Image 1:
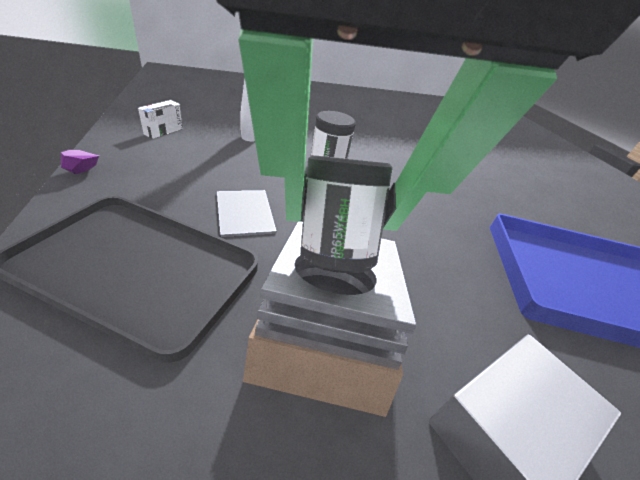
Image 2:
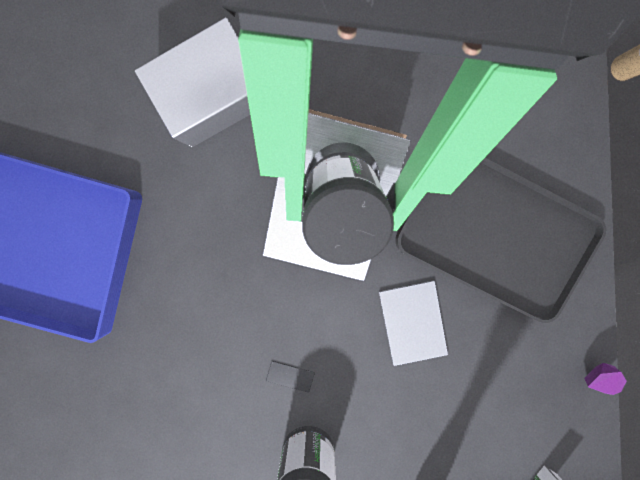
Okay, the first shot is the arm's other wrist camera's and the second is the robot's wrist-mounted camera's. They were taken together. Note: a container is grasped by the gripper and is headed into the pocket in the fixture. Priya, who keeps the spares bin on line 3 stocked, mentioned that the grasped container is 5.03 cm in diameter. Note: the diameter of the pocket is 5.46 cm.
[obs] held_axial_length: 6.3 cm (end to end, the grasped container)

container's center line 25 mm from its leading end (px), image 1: (342, 222)
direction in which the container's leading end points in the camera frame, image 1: [-0.10, 0.96, 0.26]
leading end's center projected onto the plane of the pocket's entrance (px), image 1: (336, 268)
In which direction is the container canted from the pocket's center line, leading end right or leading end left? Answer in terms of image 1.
right
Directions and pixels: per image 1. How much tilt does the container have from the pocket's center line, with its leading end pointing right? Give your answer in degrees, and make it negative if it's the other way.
7
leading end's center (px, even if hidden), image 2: (341, 186)
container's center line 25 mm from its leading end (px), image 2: (343, 200)
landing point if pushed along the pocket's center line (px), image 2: (341, 184)
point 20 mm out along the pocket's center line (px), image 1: (342, 242)
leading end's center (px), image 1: (338, 259)
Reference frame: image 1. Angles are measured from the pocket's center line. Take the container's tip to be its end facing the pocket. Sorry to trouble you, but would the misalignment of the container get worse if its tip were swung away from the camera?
No
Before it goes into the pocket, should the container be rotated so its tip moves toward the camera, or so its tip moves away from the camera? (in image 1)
It should be rotated so its tip moves away from the camera.
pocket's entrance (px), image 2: (342, 181)
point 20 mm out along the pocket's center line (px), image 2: (342, 187)
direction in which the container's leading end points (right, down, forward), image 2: [-0.01, -0.51, 0.86]
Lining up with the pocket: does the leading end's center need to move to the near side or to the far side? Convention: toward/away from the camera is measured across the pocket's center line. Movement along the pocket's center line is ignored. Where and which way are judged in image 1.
near side
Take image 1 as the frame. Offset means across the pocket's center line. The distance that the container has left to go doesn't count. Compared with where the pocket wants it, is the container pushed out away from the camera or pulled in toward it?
Pushed out
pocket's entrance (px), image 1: (335, 270)
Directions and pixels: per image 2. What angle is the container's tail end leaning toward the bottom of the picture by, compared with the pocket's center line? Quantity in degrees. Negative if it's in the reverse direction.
9
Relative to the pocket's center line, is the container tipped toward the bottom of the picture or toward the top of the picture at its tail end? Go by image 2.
down
